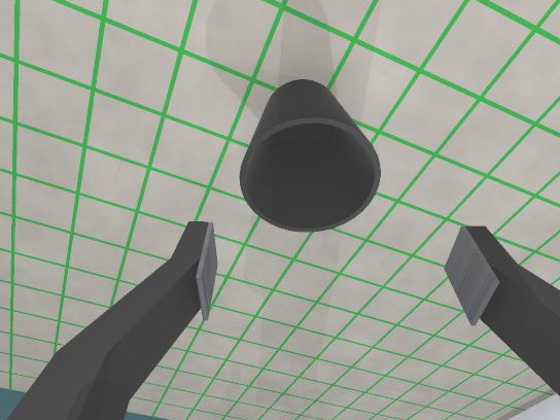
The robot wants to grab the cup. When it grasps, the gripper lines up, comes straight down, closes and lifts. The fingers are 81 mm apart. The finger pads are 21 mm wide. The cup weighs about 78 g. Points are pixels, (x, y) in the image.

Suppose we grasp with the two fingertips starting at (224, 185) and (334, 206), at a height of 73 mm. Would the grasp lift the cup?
No.
